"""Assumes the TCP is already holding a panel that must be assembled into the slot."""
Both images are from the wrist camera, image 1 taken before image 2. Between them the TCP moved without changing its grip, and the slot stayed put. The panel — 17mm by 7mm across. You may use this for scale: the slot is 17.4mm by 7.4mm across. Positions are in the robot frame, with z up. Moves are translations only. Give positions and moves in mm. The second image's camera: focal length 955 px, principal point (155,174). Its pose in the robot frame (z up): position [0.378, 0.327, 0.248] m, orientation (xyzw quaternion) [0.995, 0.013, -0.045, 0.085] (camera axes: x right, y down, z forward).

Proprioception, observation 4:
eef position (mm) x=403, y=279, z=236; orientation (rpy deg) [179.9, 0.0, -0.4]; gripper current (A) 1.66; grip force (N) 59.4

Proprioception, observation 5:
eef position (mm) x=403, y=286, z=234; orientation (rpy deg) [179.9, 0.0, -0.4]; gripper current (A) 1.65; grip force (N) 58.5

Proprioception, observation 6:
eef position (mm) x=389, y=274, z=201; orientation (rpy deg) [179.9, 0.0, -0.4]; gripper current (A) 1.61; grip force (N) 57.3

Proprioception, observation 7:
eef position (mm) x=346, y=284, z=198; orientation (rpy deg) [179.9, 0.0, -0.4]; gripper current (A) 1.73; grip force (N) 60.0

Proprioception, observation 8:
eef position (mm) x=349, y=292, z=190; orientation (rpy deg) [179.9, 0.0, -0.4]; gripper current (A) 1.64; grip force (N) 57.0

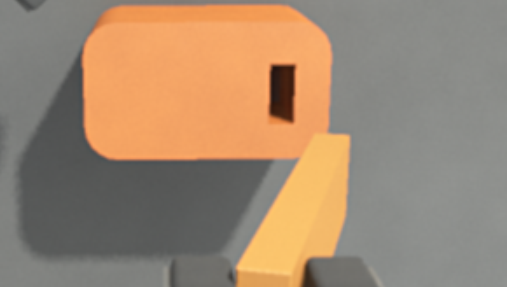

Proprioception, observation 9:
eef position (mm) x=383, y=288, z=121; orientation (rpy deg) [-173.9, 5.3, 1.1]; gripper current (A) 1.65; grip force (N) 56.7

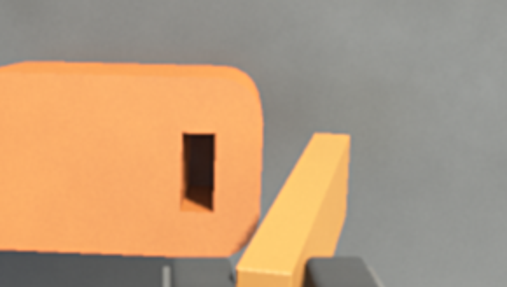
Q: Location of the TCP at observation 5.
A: x=403, y=286, z=234
